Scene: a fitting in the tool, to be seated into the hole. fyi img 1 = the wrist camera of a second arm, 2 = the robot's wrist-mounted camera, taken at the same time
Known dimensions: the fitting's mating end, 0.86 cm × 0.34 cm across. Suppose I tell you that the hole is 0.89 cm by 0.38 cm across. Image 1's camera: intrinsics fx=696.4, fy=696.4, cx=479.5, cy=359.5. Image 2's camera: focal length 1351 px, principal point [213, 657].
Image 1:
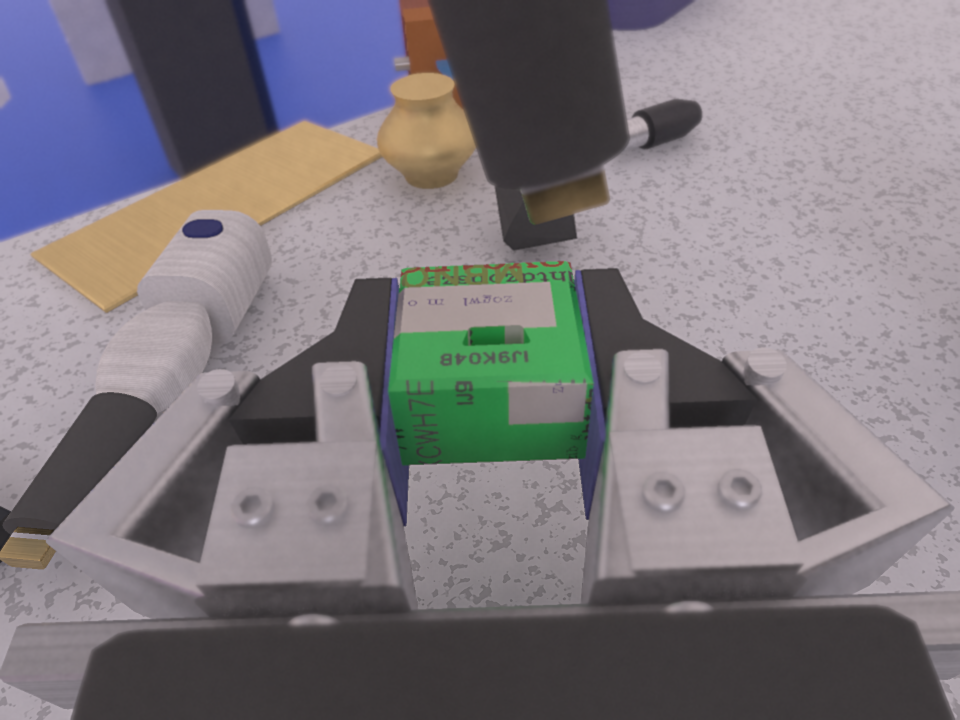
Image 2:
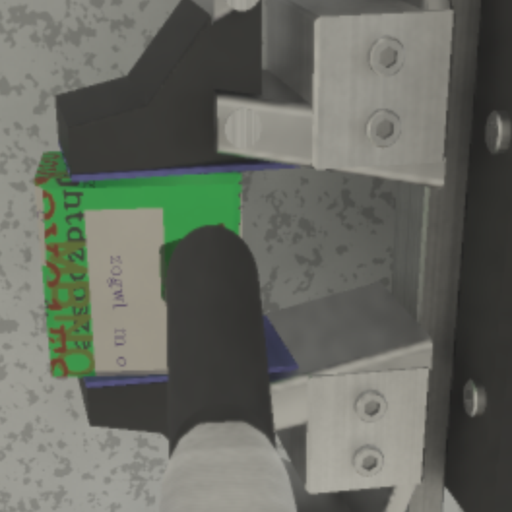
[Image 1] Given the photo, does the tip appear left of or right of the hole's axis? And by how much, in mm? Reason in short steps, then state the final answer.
Tip at [568, 206], hole at [495, 335]
Gap along the axis ≈ 21.6 mm
Pushed straight in, it lands at [560, 354]
Its miss has a component of 64.5 px right
Scale that way ≈ 7.7 px/mm
Offset = 64.5 / 7.7 = 8.4 mm
=> right, 8.4 mm
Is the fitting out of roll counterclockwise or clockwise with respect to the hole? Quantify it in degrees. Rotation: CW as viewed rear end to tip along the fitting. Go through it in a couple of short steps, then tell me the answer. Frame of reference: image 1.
Across its tip, its midline runs from [530, 217] to [607, 195]
Matched to the hole, that would run from [530, 216] to [607, 196]
So it's rolled about 2° counterclockwise
=> counterclockwise, 2°
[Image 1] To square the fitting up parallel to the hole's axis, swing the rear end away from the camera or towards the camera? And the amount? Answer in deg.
away, 1°
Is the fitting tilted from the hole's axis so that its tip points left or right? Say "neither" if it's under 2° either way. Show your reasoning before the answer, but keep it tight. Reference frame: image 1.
Tip at [568, 206]
20 mm back along its center line: [521, 15]
If it were straight, that would be at [580, 4]
The difference has a component of 58.5 px left
At about 11.56 px/mm, that's 58.5 / 11.56 = 5.1 mm
Its rear end leans asin(5.1 / 20) = 15° that way, so its tip points right
=> right
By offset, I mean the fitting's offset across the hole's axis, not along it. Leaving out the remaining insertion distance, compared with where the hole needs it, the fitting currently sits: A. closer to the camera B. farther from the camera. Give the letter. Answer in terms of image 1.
A
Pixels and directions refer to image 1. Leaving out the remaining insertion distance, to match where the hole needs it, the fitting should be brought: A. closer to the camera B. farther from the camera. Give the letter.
B
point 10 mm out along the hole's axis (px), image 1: [494, 274]
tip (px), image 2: [211, 257]
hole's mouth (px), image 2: [175, 273]
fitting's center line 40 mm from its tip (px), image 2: [224, 493]
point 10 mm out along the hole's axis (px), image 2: [175, 297]
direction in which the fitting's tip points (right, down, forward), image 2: [-0.03, -0.73, 0.68]
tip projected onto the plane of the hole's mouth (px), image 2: [206, 207]
